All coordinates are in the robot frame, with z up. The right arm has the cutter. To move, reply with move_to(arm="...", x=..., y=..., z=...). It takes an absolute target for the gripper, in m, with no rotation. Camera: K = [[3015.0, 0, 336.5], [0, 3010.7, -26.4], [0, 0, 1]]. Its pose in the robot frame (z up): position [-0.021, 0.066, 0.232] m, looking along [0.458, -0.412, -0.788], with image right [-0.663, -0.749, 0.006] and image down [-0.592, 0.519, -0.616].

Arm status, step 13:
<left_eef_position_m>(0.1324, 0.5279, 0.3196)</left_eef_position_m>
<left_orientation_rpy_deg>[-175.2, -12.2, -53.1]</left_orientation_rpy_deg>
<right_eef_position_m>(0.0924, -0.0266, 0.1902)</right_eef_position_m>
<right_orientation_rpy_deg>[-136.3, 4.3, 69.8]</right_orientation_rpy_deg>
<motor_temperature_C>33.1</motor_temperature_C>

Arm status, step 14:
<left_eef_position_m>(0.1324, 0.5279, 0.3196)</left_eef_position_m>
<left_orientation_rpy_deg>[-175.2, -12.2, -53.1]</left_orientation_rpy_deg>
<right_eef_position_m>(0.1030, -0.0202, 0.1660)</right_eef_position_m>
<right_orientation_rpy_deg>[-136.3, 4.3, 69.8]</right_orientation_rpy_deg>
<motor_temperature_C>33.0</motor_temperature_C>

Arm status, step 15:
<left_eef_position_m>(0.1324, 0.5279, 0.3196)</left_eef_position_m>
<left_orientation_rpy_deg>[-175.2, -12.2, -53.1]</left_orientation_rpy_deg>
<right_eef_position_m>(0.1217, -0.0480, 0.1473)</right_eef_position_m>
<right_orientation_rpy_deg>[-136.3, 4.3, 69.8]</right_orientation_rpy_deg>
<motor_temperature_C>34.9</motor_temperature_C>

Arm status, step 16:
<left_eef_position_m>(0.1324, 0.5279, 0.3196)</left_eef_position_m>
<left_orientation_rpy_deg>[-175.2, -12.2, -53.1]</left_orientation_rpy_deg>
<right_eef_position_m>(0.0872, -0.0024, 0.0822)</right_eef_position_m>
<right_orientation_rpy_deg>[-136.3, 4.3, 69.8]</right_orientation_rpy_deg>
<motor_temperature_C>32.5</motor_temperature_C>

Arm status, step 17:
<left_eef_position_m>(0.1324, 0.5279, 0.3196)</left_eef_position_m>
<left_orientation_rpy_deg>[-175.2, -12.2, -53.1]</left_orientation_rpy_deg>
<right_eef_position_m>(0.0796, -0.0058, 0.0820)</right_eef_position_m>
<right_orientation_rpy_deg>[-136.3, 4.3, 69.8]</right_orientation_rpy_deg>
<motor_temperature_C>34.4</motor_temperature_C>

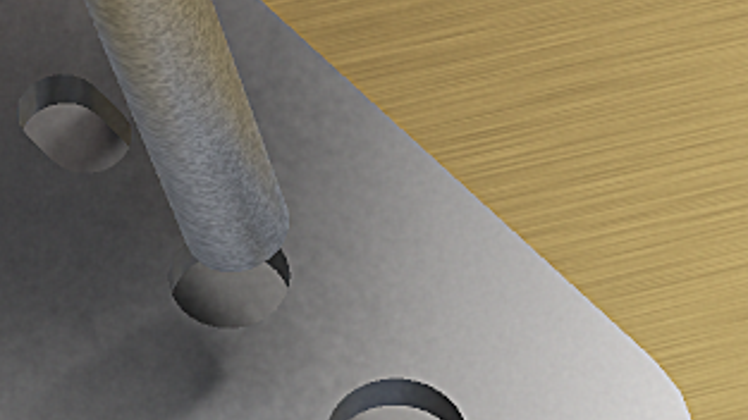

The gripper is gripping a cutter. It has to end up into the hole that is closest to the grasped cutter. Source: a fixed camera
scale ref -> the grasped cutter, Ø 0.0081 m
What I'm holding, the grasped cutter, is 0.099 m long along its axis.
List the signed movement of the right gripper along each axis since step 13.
(-0.0128, 0.0208, -0.1082)
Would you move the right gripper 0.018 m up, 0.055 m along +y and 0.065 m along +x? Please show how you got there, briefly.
Now at (0.0796, -0.0058, 0.0820)
Move by (0.0650, 0.0550, 0.0180)
x: 0.0796 + 0.0650 = 0.1446
y: -0.0058 + 0.0550 = 0.0492
z: 0.0820 + 0.0180 = 0.1000
Answer: move_to(arm="right", x=0.1446, y=0.0492, z=0.1000)
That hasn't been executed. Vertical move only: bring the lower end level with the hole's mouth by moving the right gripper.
move_to(arm="right", x=0.0796, y=-0.0058, z=0.0719)
